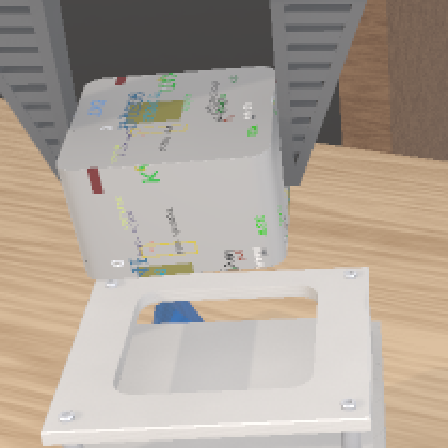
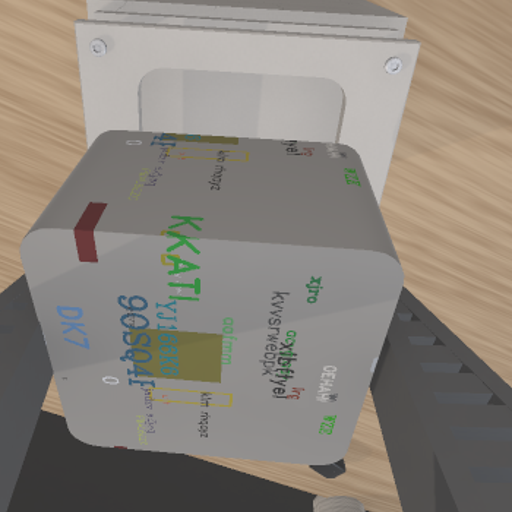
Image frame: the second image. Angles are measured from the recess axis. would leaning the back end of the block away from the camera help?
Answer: no

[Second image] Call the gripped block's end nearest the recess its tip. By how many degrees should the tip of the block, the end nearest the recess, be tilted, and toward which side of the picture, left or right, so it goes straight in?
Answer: 2° to the left

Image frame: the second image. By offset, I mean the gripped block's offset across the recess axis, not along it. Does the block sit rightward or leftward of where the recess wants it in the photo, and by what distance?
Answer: Leftward, 3 mm

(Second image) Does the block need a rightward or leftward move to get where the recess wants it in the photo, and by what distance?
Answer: Rightward, 3 mm

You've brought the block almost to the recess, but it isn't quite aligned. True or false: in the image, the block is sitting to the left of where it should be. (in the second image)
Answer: True

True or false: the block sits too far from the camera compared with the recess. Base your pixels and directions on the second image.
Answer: True
